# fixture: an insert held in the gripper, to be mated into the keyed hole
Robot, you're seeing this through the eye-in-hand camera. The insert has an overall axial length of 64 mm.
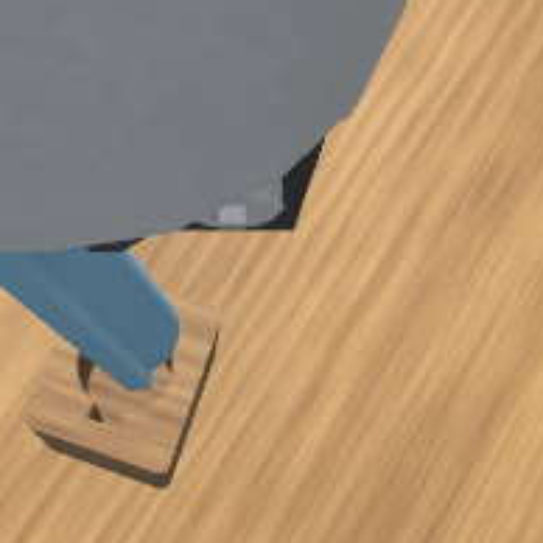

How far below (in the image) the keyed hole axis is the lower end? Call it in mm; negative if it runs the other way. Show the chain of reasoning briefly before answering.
Lower end at [135, 331], keyed hole at [125, 365]
Gap along the axis ≈ 10.4 mm
Pushed straight in, it lands at [137, 345]
Its miss has a component of 19.6 px toward the top of the picture
Scale that way ≈ 5.85 px/mm
Offset = 19.6 / 5.85 = 3.4 mm
=> -3.4
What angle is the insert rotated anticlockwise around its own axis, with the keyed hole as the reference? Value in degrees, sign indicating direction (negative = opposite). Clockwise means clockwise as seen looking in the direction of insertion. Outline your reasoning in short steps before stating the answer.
Across its lower end, its midline runs from [92, 339] to [179, 323]
Matched to the keyed hole, that would run from [95, 320] to [176, 343]
So it's rolled about 26° anticlockwise
=> 26
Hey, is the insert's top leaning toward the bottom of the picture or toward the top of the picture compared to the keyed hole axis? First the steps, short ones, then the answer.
Lower end at [135, 331]
30 mm back along its center line: [70, 264]
If it were straight, that would be at [126, 278]
The difference has a component of 15.7 px toward the top of the picture
At about 7.31 px/mm, that's 15.7 / 7.31 = 2.1 mm
Its top leans asin(2.1 / 30) = 4° that way, so its lower end points toward the bottom of the picture
=> Up
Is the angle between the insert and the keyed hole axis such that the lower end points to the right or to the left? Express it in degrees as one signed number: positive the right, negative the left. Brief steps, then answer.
Lower end at [135, 331]
30 mm back along its center line: [70, 264]
If it were straight, that would be at [126, 278]
The difference has a component of 57.0 px to the left
At about 7.63 px/mm, that's 57.0 / 7.63 = 7.5 mm
Its top leans asin(7.5 / 30) = 14° that way, so its lower end points to the right
=> 14
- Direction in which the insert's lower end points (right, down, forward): [0.25, 0.36, 0.90]
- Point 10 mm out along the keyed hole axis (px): [121, 352]
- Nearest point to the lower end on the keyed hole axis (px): [121, 352]
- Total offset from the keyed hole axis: 4.0 mm
